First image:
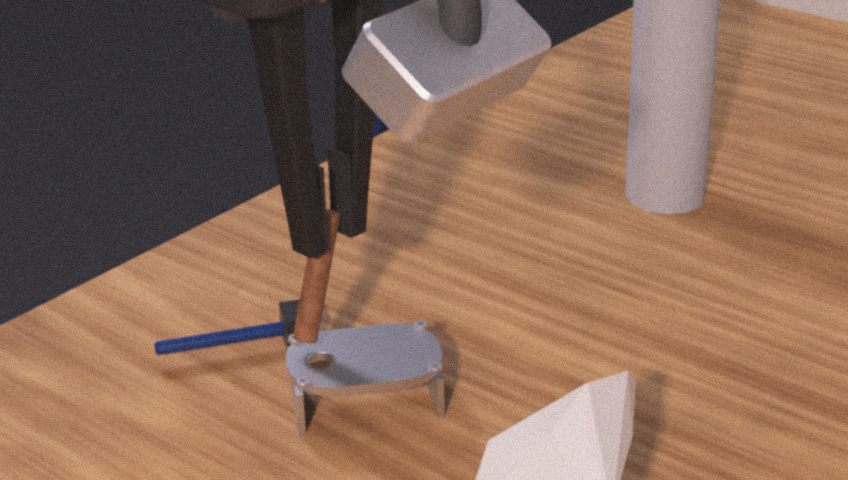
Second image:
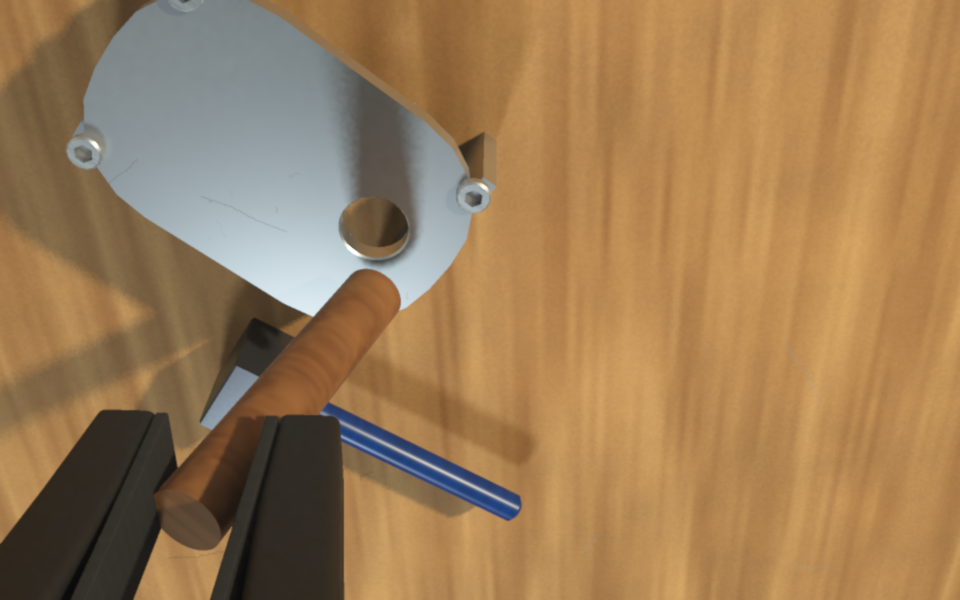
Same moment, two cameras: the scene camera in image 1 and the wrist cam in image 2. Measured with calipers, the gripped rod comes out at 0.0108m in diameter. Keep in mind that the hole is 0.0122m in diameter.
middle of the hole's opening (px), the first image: (321, 360)
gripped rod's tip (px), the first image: (305, 339)
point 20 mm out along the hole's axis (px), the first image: (319, 321)
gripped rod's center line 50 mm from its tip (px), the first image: (325, 230)
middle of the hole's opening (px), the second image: (374, 228)
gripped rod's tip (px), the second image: (373, 294)
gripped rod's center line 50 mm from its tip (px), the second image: (219, 480)
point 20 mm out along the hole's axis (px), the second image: (361, 287)
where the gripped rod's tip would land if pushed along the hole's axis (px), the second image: (377, 275)
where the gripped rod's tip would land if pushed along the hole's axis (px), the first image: (305, 352)

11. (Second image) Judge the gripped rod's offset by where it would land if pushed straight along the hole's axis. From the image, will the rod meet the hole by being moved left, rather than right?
Yes

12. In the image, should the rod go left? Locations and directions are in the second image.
Yes

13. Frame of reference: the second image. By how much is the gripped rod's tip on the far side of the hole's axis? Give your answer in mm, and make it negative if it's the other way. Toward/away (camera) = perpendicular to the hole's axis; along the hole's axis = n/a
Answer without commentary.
9.4

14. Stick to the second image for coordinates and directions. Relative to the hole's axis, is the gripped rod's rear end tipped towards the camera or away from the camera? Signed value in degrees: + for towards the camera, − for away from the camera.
-6

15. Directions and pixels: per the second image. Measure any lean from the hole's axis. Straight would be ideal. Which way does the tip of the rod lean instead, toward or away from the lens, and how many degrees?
Toward the lens, 6°
